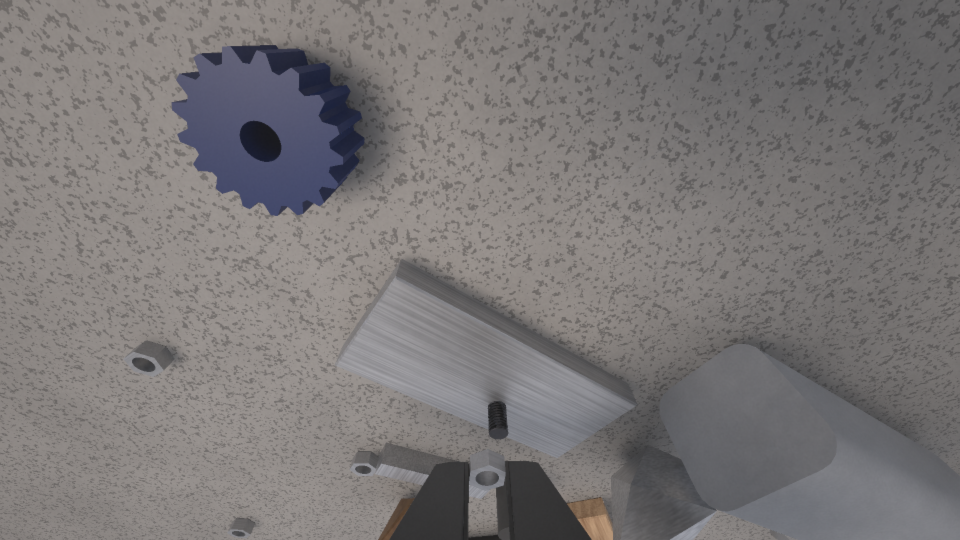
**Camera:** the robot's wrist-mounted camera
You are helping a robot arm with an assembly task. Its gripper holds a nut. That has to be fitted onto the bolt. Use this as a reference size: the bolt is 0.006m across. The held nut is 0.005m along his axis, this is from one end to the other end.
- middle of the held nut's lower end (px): [486, 461]
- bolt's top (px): [498, 434]
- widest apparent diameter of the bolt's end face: 20 px
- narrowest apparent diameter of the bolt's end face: 11 px
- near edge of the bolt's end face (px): [498, 428]
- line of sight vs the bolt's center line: 58°
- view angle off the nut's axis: 55°
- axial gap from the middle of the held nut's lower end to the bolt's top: 7 mm
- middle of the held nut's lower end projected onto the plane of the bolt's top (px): [485, 439]
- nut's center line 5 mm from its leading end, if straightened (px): [486, 479]
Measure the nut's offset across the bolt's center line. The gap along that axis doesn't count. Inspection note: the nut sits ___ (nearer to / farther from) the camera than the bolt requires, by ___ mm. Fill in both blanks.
Farther from, 3 mm
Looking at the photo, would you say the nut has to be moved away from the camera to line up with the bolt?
No
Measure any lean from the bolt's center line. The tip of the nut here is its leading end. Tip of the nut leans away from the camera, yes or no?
Yes
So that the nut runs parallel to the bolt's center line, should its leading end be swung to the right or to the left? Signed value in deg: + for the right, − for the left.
2
